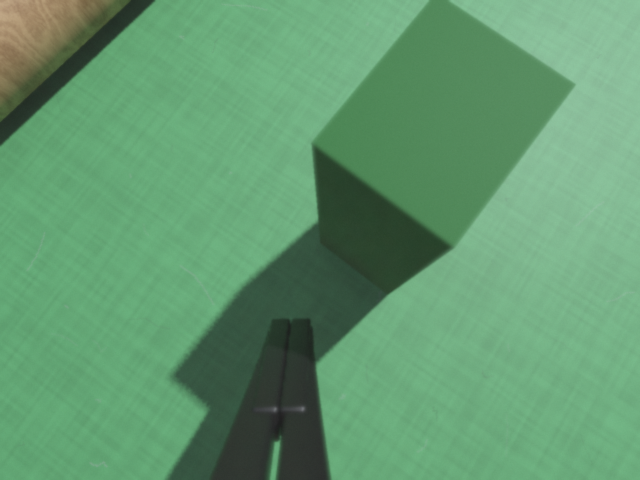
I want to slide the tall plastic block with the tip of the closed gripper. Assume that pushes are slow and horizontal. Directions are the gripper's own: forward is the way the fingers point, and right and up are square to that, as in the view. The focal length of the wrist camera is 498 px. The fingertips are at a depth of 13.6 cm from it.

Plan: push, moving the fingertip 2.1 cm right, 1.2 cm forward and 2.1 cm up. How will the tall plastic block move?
It slides along with almost no turn.

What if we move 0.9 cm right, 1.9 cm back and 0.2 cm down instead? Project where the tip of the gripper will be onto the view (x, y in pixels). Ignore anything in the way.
(326, 374)

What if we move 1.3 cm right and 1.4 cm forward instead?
(337, 308)

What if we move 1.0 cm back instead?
(289, 349)

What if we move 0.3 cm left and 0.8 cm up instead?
(278, 305)
